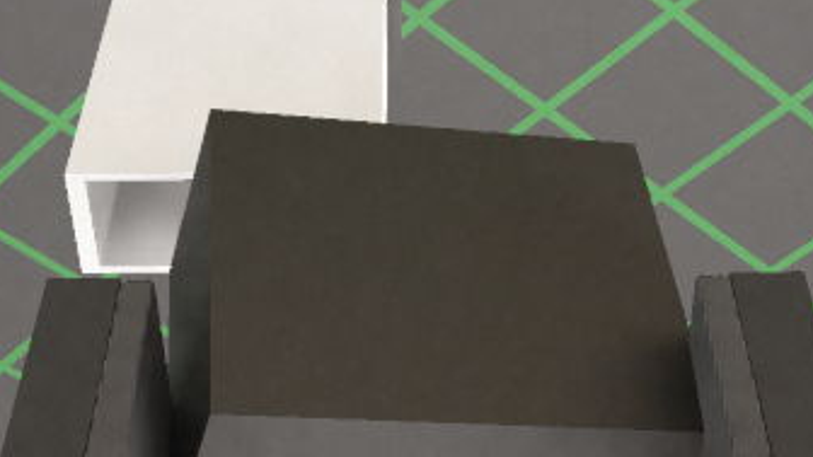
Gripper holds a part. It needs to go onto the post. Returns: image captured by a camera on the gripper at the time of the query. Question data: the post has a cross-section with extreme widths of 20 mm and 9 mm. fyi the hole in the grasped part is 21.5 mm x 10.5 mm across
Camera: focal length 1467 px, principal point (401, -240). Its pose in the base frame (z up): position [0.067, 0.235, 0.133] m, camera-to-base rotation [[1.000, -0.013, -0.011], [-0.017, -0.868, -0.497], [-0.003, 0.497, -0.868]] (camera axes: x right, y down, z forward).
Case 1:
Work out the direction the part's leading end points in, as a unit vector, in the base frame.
[-0.11, 0.11, -0.99]

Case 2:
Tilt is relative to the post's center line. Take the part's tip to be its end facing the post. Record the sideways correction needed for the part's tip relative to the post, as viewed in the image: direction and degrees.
Right, 6.7°

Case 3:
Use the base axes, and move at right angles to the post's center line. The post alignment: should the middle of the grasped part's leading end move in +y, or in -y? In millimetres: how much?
-y, 4.9 mm

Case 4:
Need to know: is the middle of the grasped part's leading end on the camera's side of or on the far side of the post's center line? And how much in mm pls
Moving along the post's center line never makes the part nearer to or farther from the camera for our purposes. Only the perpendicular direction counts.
camera's side, 6.0 mm

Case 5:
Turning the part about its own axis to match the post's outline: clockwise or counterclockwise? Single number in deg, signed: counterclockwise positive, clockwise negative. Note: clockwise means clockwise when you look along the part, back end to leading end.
+14.6

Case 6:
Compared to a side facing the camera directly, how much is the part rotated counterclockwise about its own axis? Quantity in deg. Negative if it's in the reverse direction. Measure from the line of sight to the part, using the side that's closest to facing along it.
-18.5

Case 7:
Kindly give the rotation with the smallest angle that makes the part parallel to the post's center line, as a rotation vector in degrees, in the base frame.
[-6, -6, 0]

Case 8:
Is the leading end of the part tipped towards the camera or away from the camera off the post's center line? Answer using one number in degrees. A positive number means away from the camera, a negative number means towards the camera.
-5.5

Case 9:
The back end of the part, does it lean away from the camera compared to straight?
Yes

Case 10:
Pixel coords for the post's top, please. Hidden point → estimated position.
(227, 223)

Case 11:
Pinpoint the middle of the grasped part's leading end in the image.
(399, 203)

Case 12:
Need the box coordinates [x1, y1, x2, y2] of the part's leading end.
[170, 104, 633, 287]

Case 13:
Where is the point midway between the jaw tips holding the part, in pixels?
(426, 396)

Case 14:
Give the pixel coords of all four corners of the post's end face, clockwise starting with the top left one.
(64, 174), (380, 171), (383, 270), (82, 272)

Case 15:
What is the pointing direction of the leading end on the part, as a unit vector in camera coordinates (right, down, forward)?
[-0.11, -0.58, 0.81]

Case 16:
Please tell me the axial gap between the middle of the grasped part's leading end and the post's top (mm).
3.1 mm

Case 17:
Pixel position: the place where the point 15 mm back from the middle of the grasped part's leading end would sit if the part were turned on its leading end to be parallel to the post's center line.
(397, 421)

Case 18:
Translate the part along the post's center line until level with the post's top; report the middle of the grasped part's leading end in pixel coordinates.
(399, 166)

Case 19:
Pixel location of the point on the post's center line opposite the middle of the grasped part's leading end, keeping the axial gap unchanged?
(222, 261)
